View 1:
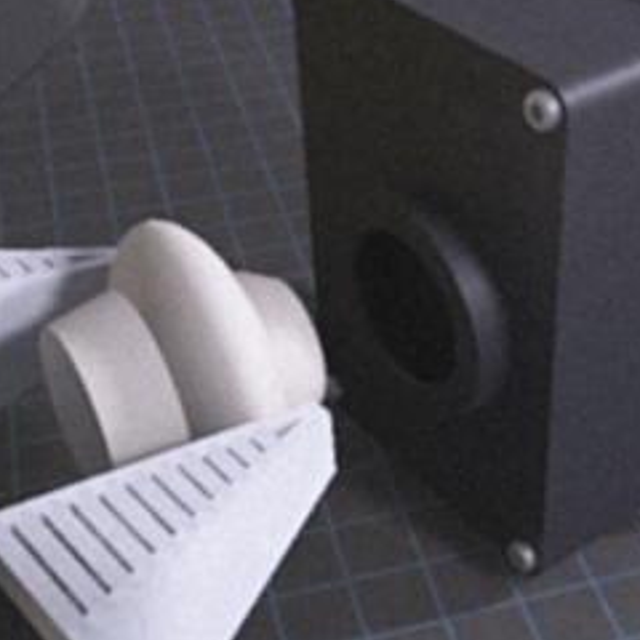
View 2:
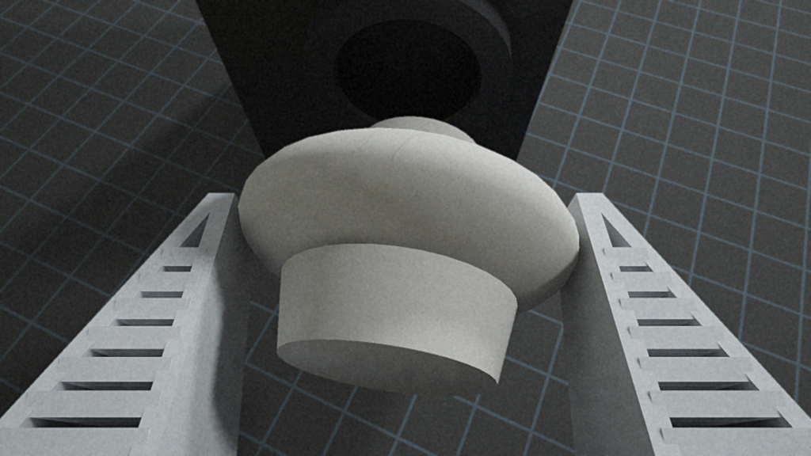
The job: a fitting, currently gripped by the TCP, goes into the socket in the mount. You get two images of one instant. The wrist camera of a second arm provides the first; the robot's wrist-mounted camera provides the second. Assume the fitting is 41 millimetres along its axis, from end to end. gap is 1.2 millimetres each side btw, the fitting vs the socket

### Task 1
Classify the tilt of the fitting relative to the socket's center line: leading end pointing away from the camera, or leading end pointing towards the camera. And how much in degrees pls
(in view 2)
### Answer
1° away

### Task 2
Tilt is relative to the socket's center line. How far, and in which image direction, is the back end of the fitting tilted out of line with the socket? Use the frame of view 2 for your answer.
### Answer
5° to the left

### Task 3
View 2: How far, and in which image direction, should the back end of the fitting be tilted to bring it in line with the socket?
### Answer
5° to the right

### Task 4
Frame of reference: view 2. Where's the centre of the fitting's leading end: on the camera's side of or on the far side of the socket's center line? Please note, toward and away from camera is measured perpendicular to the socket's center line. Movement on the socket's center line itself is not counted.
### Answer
camera's side

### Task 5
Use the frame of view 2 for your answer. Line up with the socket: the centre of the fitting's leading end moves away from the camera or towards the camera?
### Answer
away
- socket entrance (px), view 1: (401, 310)
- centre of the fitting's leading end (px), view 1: (292, 342)
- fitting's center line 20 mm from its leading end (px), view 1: (192, 378)
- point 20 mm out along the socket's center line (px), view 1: (319, 348)
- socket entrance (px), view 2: (407, 82)
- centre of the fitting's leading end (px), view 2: (418, 160)
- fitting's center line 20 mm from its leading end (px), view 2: (404, 251)
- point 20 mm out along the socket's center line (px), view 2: (402, 150)
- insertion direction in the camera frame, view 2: [0.05, -0.89, 0.46]
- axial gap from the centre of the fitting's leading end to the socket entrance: 28 mm
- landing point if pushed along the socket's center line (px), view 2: (423, 57)
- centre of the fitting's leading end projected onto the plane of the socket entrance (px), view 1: (412, 287)

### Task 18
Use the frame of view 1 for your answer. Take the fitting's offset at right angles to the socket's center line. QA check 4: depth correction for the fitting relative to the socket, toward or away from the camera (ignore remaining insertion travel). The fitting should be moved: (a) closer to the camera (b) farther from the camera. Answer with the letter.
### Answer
b

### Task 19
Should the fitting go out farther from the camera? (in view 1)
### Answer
Yes
